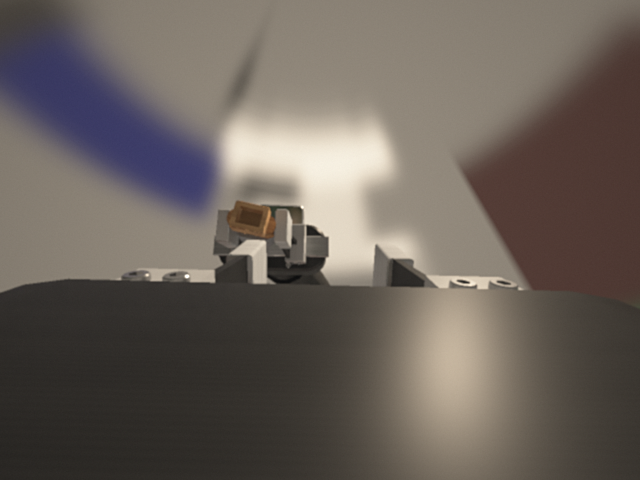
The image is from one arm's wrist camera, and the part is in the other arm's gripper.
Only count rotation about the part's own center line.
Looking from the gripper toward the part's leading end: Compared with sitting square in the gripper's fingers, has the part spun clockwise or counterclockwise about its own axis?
counterclockwise
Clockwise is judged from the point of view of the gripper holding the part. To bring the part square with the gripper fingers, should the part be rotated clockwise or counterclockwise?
clockwise
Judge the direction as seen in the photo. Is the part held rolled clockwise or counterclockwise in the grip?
clockwise
